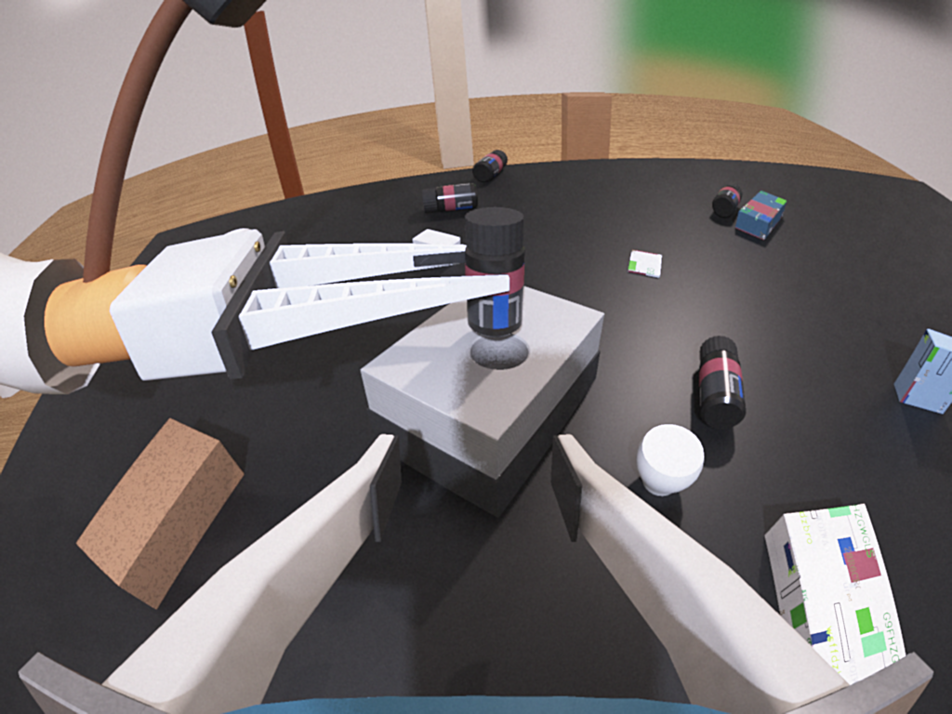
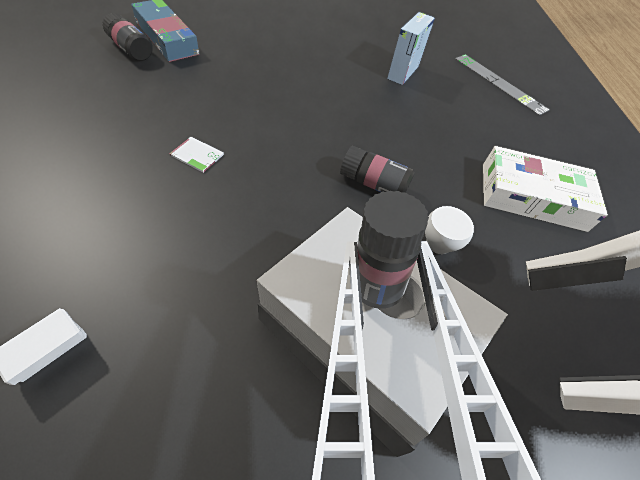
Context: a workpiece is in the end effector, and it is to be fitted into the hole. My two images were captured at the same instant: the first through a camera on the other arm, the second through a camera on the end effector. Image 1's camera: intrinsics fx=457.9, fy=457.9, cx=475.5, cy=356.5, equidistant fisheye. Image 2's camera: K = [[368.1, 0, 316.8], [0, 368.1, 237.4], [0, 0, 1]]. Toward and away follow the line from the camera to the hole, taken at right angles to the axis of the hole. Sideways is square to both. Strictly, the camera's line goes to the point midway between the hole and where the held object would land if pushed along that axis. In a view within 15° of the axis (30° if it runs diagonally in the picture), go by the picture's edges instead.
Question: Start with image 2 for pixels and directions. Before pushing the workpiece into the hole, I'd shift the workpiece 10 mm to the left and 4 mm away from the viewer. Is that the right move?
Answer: No. That move goes the wrong way. Tilt the workpiece's rear end 2 deg to the right, pivoting on its leading end. Move the workpiece 10 mm to the right and 4 mm away from the viewer. Then slide it straight in.
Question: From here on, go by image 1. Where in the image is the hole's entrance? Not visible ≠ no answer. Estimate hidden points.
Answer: (499,349)
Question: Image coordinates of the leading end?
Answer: (494,324)
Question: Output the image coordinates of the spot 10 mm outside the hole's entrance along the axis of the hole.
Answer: (499,330)
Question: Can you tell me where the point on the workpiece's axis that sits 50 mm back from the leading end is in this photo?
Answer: (494,216)
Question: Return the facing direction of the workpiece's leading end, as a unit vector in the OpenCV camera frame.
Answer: [0.02, 0.80, 0.59]
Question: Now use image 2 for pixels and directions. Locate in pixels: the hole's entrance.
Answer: (397,293)
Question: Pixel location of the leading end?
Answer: (377,287)
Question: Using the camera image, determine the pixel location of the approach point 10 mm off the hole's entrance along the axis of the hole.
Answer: (402,282)
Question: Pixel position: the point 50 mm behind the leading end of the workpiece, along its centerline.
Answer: (395,213)
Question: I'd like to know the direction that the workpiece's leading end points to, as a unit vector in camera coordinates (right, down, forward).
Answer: [0.00, 0.63, 0.78]
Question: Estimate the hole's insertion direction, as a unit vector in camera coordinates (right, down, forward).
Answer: [-0.04, 0.63, 0.78]
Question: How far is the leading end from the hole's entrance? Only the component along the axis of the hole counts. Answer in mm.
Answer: 6 mm
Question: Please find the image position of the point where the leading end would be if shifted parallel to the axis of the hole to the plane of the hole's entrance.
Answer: (375,293)
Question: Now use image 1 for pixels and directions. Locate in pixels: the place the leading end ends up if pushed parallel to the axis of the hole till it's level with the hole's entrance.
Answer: (494,335)
